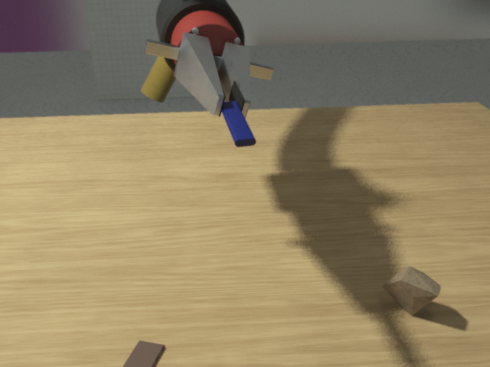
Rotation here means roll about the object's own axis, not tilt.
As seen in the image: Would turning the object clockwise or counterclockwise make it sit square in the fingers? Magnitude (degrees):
Clockwise, 17°
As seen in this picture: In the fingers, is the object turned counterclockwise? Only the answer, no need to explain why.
Yes
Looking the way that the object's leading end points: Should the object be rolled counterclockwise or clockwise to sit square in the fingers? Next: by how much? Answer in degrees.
Counterclockwise, 17°
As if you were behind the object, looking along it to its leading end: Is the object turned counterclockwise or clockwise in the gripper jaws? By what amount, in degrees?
Clockwise, 17°
